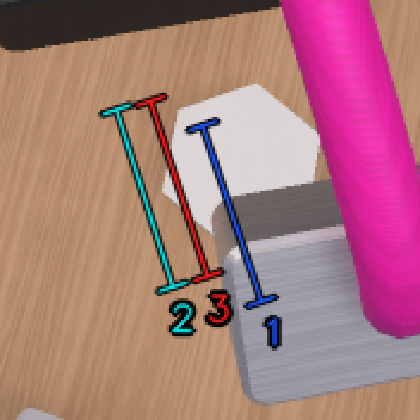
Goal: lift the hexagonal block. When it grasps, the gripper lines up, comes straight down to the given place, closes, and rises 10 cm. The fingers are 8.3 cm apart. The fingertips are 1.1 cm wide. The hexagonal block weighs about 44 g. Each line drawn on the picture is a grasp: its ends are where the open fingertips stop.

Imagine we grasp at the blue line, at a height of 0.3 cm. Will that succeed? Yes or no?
No
